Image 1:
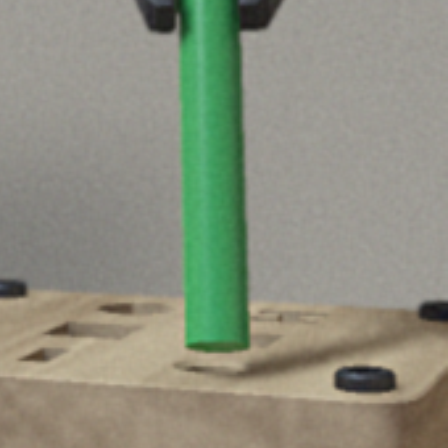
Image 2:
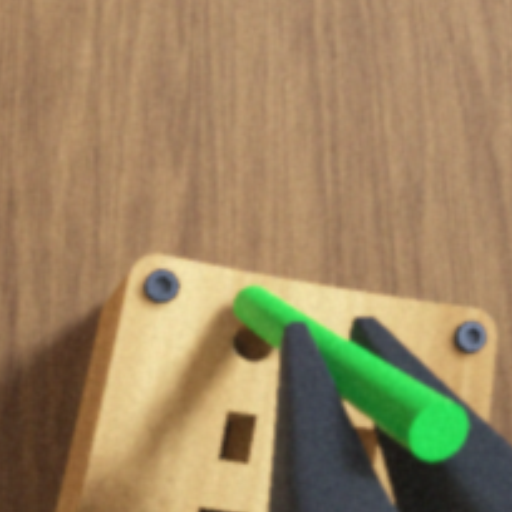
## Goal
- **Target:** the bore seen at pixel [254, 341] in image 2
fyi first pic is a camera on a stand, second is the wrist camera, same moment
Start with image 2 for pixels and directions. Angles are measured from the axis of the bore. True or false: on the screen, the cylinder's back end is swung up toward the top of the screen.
False
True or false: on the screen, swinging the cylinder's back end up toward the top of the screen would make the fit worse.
False
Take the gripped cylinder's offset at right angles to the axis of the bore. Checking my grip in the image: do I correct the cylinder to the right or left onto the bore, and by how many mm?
Right, 0.9 mm
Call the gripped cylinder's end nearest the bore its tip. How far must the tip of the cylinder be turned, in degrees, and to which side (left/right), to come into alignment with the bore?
2 degrees, right
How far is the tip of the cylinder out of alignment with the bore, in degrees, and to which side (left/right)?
2 degrees, left
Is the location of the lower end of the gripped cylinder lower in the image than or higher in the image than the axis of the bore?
higher
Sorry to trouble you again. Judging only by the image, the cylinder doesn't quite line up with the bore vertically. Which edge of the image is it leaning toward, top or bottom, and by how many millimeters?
Top, 5.9 mm
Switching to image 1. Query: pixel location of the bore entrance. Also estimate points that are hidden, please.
(212, 365)
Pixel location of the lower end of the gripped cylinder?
(217, 346)
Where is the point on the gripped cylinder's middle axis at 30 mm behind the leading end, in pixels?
(210, 69)
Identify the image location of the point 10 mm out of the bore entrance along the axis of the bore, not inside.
(211, 271)
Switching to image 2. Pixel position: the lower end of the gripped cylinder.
(252, 304)
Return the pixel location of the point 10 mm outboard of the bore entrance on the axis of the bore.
(270, 333)
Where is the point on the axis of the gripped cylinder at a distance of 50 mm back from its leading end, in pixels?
(369, 385)
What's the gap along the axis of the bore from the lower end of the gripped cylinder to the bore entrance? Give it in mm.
3.1 mm
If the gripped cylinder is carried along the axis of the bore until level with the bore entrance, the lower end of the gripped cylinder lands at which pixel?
(247, 307)
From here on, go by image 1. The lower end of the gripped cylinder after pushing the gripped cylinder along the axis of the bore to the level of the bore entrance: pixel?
(218, 376)
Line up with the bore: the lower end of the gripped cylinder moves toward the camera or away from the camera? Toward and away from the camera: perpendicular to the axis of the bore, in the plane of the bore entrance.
away
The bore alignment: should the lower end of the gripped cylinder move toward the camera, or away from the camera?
away
